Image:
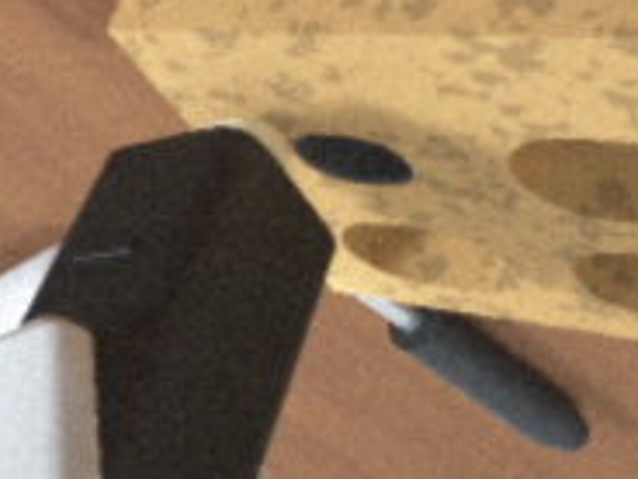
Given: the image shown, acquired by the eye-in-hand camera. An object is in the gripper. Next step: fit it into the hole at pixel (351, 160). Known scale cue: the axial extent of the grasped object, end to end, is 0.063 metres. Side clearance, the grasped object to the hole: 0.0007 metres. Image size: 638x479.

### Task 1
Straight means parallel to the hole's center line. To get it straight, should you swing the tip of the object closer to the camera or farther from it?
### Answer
closer
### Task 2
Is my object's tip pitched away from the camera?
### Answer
Yes.
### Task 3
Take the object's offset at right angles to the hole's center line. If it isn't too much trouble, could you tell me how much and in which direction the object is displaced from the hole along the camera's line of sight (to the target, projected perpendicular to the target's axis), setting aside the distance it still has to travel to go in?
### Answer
2.4 mm toward the camera
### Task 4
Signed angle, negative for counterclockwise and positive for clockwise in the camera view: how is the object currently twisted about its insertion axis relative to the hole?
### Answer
-12.5°
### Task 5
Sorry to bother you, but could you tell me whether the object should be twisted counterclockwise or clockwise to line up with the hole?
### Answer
Clockwise
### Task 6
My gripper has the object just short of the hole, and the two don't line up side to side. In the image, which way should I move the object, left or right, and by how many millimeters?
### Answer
Right, 11.2 mm
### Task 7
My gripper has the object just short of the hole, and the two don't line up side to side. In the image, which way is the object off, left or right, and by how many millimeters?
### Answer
Left, 11.2 mm
